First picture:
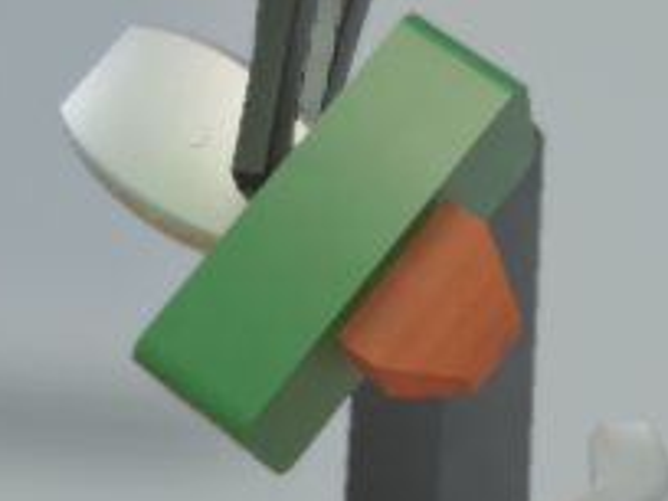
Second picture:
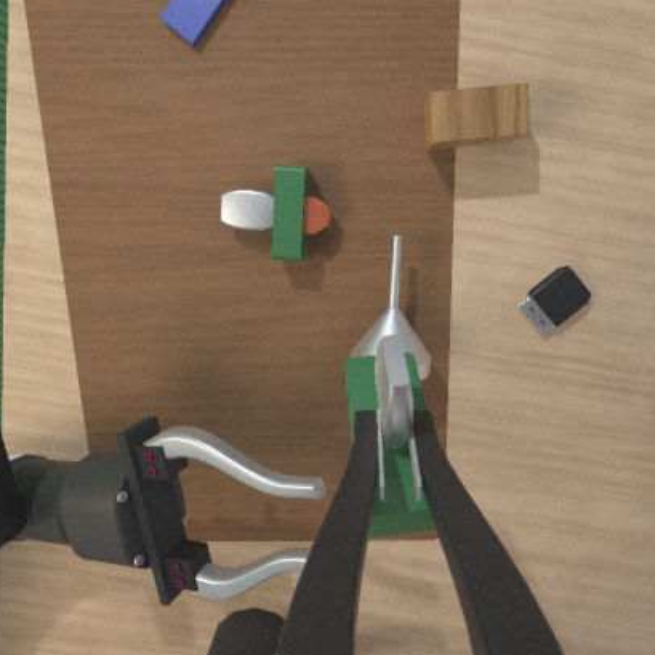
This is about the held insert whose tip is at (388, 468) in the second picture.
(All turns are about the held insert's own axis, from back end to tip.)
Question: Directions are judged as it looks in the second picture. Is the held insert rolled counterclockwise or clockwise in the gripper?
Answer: counterclockwise

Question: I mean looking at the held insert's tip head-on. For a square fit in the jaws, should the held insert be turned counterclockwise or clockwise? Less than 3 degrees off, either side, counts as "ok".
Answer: counterclockwise

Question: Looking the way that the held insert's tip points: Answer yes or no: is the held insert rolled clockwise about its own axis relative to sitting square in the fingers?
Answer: no
